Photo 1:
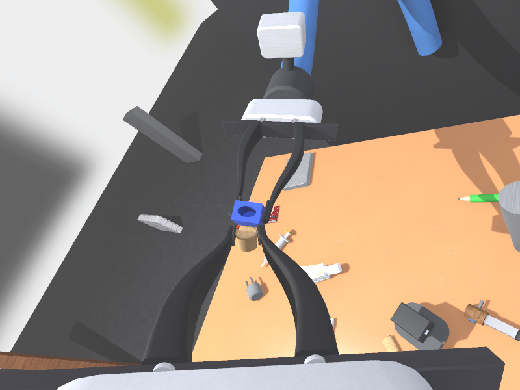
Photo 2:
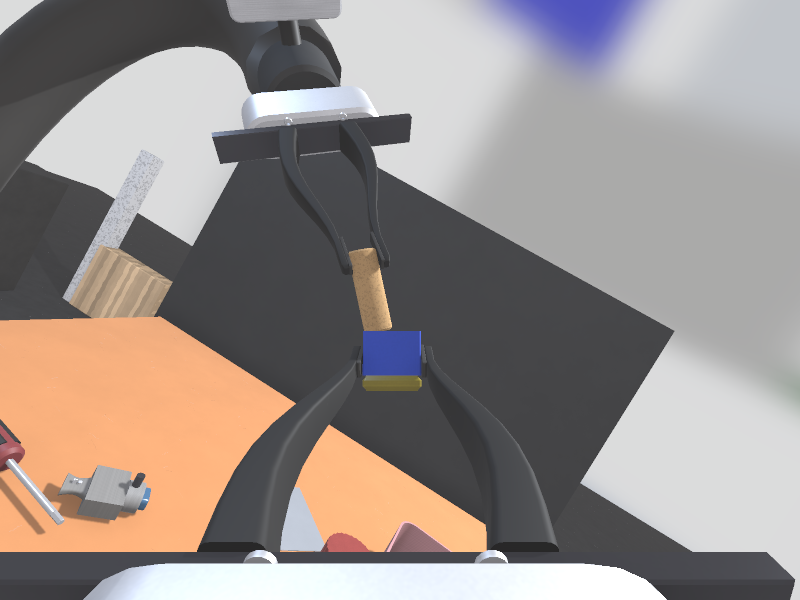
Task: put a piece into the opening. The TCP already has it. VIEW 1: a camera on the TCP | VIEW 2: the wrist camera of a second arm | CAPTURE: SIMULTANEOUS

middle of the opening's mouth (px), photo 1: (246, 211)
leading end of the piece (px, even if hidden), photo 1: (248, 247)
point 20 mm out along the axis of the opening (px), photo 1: (239, 204)
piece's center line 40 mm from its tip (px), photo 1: (246, 232)
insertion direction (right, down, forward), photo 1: [0.21, 0.31, 0.93]
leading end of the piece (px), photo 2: (378, 331)
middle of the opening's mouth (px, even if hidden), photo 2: (392, 331)
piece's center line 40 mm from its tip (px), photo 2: (361, 251)
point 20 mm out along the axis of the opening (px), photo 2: (392, 285)
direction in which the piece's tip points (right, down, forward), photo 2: [0.21, 0.98, 0.01]
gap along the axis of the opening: 2 mm
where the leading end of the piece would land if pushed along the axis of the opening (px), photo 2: (378, 334)
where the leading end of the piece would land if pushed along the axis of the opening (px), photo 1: (248, 247)

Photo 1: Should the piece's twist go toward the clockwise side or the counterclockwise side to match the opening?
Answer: clockwise

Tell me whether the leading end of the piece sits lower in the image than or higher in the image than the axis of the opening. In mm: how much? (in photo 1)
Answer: lower, 29 mm

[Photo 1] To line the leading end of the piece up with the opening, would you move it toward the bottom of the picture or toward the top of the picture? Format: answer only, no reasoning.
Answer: up

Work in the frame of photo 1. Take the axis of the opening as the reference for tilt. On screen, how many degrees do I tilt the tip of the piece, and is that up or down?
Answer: 5°, up

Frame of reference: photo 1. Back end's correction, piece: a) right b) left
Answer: b

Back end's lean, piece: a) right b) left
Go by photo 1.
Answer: a

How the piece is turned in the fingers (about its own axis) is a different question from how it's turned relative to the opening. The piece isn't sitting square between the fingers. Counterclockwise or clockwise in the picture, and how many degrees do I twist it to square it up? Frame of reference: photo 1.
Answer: Clockwise, 5°

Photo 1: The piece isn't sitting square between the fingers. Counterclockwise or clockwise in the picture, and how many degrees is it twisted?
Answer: Counterclockwise, 5°

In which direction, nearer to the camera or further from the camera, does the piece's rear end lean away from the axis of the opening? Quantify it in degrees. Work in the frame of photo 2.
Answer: nearer, 7 degrees

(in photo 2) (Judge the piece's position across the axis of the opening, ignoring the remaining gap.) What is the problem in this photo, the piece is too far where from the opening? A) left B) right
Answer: A
